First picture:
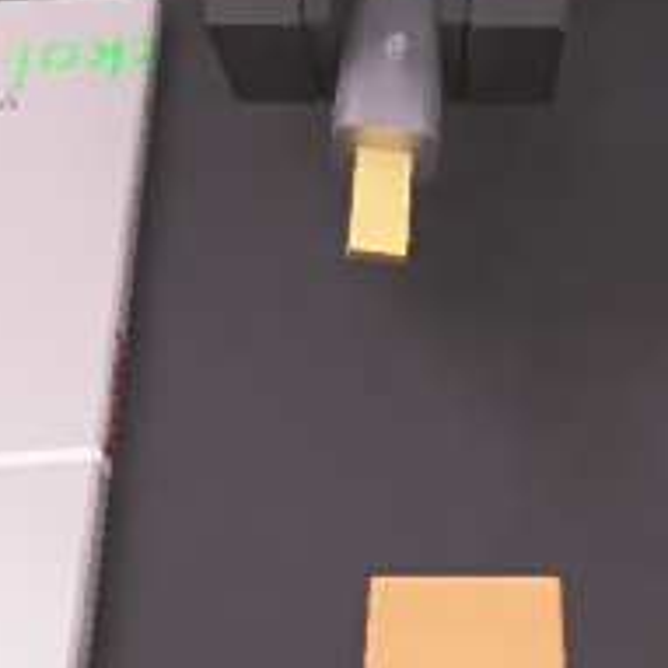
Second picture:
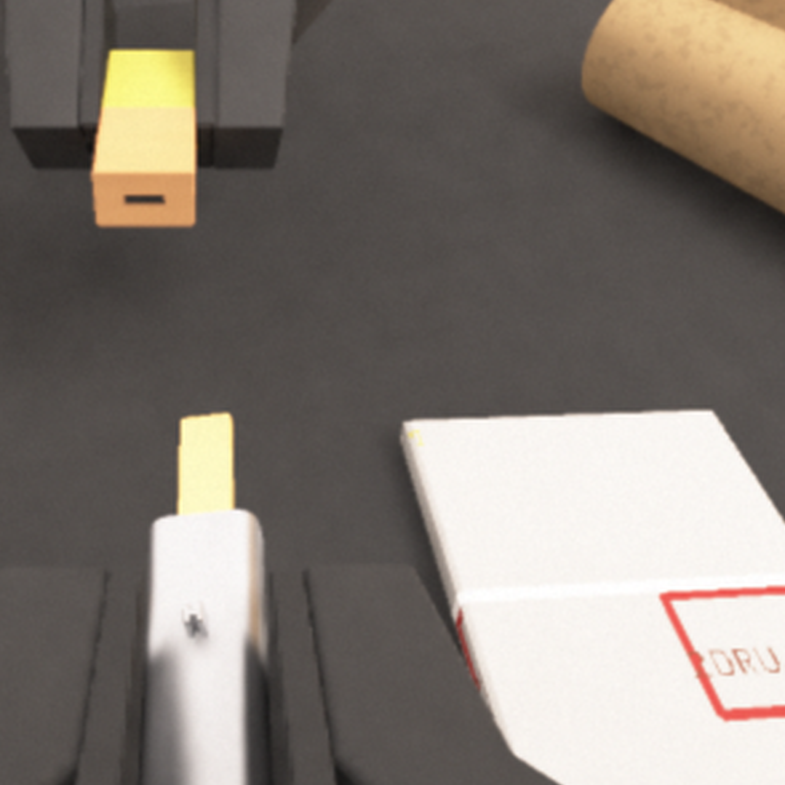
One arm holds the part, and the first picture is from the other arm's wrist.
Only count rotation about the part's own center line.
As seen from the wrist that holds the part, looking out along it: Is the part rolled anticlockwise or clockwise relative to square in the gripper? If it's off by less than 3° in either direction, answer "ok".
anticlockwise
